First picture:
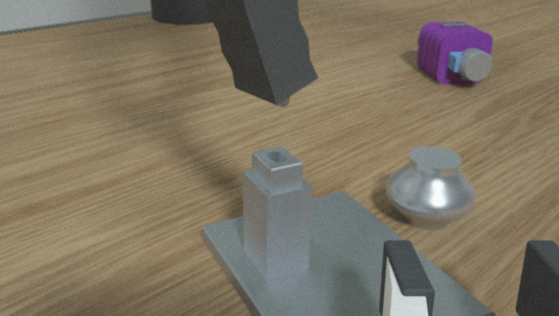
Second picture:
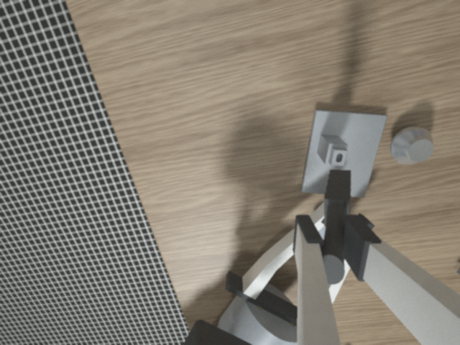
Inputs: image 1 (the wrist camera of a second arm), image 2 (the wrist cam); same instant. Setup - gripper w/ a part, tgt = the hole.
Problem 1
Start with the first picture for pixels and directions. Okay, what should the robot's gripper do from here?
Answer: Swing the part's rear end 16° to the right and 9° away from the viewer, pivoting on its tip. Roll it 10° clockwise, as seen from its rear end. Shift the part 1.1 mm to the left and 8.9 mm away from the viewer. Then push it straight in.
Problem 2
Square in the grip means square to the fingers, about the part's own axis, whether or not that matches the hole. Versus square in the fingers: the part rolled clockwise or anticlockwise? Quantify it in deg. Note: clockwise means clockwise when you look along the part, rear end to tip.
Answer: 6° anticlockwise
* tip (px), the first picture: [282, 103]
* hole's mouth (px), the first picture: [276, 157]
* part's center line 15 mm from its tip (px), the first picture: [264, 46]
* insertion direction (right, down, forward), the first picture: [-0.01, 0.90, 0.44]
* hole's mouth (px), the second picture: [339, 157]
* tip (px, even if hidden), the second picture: [340, 179]
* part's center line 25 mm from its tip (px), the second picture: [338, 194]
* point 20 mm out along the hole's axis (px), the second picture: [348, 168]
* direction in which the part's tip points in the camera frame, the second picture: [0.38, -0.34, 0.86]
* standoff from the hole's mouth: 18.5 mm
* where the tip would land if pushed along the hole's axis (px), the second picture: [332, 168]
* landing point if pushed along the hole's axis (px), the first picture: [280, 172]
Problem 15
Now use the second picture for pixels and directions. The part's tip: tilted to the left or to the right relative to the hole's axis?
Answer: right
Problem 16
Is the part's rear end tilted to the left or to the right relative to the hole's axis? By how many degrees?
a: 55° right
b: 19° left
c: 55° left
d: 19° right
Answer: b
